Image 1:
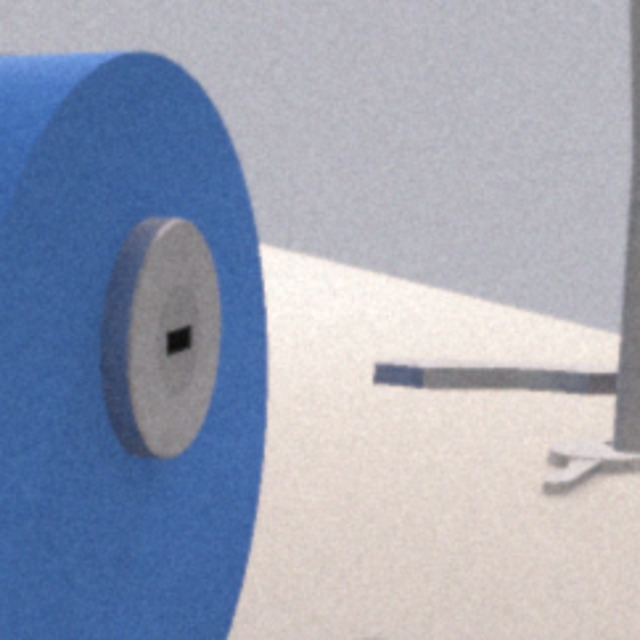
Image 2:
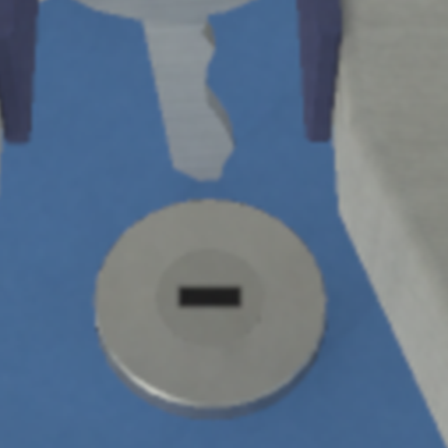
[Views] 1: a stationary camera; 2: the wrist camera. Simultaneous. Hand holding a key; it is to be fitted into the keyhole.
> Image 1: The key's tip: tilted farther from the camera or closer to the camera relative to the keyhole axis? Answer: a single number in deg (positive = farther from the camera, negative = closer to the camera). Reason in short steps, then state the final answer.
If it were straight, the key would be seen about 74° from end-on
It's seen about 80° from end-on
Its rear end leans 80 - 74 = 6° farther from the camera, so its tip points closer to the camera
Answer: -6

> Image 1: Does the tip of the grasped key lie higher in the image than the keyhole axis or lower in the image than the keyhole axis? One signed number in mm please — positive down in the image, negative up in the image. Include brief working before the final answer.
Tip at (375, 371), keyhole at (179, 340)
Gap along the axis ≈ 24.2 mm
Pushed straight in, it lands at (179, 362)
Its miss has a component of 21.8 px down in the image
Scale that way ≈ 8.37 px/mm
Offset = 21.8 / 8.37 = 2.6 mm
Answer: 2.6
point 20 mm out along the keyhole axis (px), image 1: (340, 347)
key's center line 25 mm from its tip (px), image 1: (604, 380)
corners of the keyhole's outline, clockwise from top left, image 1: (166, 332), (191, 324), (191, 348), (166, 356)
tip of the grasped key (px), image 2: (209, 170)
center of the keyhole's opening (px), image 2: (209, 296)
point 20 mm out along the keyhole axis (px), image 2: (210, 211)
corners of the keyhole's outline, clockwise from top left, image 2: (177, 286), (241, 286), (242, 307), (178, 307)
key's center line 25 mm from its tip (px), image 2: (184, 33)
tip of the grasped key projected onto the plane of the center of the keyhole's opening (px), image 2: (209, 277)
